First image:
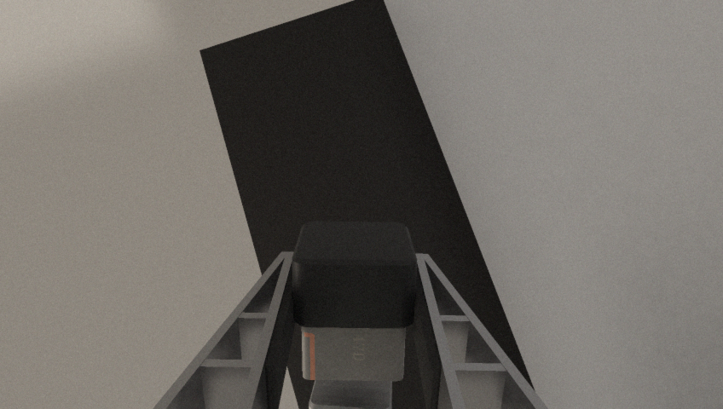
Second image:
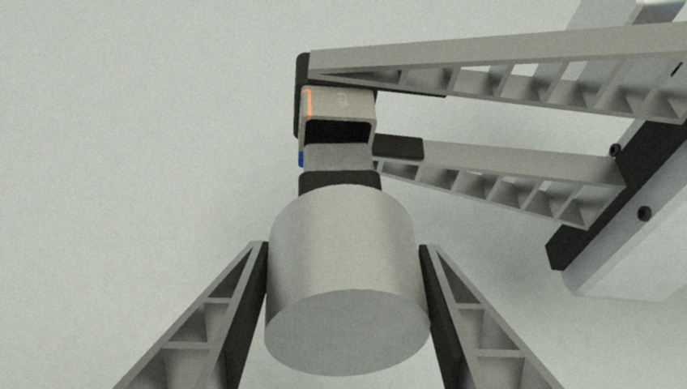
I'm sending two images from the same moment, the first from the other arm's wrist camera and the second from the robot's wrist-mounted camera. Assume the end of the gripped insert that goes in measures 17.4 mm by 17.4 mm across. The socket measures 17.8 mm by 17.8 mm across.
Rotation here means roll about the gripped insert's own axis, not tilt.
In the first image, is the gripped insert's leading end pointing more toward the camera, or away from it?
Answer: toward
